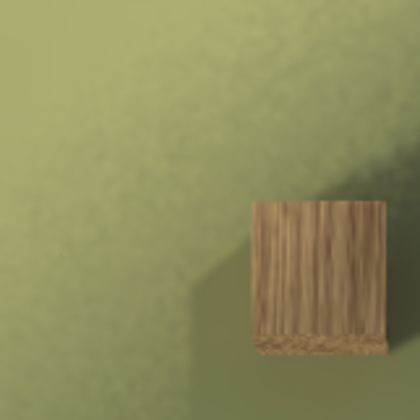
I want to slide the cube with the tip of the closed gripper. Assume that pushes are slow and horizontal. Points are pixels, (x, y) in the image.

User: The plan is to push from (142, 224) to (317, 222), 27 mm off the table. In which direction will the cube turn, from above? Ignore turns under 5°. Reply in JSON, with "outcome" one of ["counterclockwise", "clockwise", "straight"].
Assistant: {"outcome": "clockwise"}
